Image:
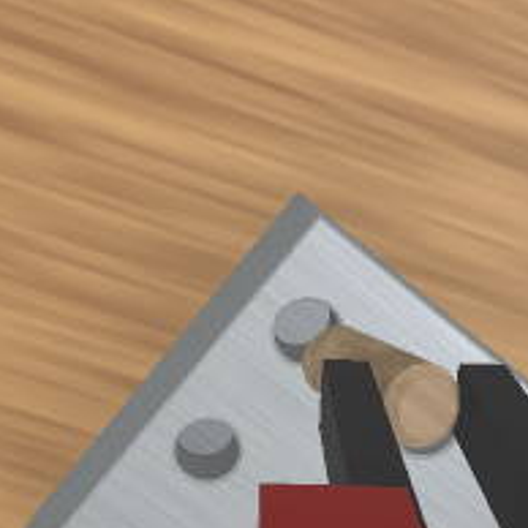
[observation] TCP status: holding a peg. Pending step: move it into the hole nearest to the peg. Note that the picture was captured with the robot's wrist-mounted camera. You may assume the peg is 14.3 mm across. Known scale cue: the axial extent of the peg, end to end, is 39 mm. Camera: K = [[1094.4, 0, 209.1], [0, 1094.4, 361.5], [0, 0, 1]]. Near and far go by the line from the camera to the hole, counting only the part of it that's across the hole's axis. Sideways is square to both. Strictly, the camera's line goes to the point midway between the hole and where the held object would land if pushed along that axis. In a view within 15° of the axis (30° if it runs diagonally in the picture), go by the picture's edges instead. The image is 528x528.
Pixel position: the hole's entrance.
(307, 333)
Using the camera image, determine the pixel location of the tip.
(332, 359)
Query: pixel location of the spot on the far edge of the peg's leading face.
(343, 381)
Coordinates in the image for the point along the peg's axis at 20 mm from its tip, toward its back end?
(377, 382)
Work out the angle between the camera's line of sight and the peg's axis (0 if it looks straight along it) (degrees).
27
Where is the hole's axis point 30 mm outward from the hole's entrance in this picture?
(327, 372)
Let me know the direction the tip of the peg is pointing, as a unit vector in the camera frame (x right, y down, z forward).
[-0.29, -0.21, 0.93]
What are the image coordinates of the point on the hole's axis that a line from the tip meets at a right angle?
(326, 372)
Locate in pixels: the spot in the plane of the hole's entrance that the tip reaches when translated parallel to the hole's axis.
(312, 322)
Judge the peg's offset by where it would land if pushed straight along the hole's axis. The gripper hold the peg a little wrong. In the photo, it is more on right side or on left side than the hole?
Right side
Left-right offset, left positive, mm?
-2.1 mm
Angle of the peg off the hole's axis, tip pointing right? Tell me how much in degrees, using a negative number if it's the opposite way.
-15
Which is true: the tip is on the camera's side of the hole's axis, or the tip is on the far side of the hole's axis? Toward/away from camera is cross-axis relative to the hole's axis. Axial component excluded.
Camera's side
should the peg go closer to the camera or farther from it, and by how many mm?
farther from the camera, 1.8 mm
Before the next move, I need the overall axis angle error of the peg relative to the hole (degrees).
15
